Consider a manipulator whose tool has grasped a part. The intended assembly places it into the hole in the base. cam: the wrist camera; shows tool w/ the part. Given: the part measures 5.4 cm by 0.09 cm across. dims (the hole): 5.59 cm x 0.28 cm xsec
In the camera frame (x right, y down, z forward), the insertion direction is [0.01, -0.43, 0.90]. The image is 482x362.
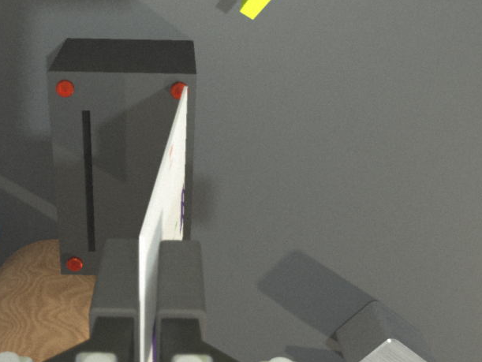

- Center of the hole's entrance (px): [88, 184]
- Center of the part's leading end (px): [183, 165]
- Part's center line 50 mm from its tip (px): [164, 251]
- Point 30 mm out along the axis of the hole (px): [76, 230]
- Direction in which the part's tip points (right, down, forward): [0.12, -0.42, 0.90]
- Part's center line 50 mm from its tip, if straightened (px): [185, 252]
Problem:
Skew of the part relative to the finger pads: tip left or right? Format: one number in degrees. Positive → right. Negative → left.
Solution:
6
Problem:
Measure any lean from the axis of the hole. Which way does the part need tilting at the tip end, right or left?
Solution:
Left
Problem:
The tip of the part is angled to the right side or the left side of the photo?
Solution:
It is angled to the right side.
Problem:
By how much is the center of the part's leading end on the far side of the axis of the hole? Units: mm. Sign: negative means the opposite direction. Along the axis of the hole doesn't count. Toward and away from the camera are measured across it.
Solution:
-18.1
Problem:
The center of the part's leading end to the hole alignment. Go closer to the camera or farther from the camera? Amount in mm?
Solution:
Farther, 18.1 mm
